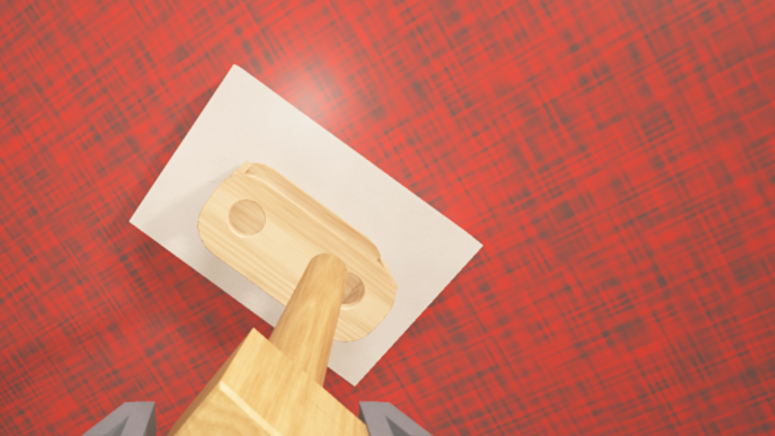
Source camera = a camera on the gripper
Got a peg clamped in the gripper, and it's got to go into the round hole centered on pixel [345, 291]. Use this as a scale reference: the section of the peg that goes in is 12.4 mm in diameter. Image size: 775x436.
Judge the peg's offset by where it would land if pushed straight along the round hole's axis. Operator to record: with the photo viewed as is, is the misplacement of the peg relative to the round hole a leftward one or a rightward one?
Leftward

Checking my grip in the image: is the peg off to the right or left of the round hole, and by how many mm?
Left, 4.9 mm

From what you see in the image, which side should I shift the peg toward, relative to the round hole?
The right

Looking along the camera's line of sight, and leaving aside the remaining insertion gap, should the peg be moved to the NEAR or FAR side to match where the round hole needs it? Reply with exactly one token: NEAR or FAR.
FAR

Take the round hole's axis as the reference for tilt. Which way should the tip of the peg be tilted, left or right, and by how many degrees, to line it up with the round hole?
Left, 9 degrees

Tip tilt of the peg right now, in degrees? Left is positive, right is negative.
-9°

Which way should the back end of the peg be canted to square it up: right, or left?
It should be canted right.

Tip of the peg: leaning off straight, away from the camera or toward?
Away

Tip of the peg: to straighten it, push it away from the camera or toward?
Toward
